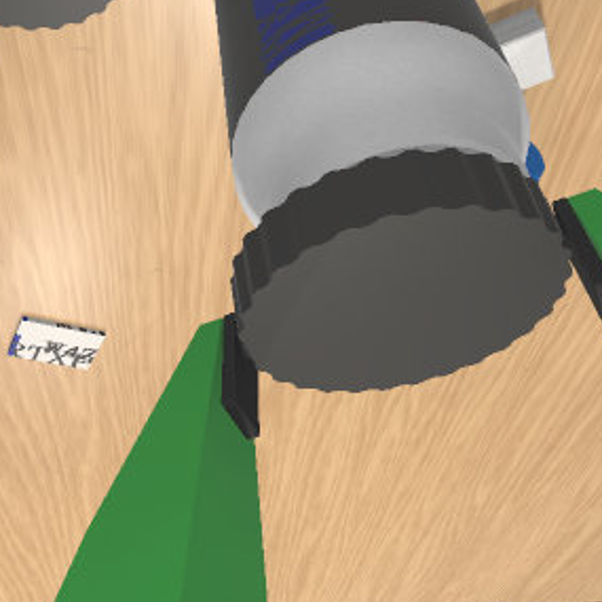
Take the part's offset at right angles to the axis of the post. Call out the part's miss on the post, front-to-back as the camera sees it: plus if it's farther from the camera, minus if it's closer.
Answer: -4 mm
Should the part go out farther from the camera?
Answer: Yes
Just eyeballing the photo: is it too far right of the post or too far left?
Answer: It's too far left.
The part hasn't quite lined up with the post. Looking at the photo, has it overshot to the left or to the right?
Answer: It has overshot to the left.
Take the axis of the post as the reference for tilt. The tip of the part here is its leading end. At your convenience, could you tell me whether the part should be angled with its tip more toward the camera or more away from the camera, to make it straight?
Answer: Away
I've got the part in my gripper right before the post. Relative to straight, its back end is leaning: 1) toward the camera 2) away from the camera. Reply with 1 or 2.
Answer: 2
